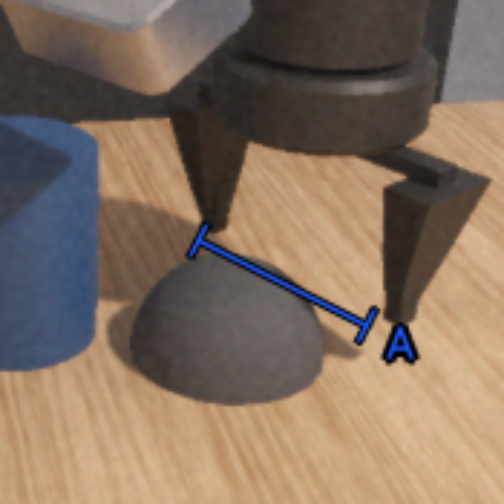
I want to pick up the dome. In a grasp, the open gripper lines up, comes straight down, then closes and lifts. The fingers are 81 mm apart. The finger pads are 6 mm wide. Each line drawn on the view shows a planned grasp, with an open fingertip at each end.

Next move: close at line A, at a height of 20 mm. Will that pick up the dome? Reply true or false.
false
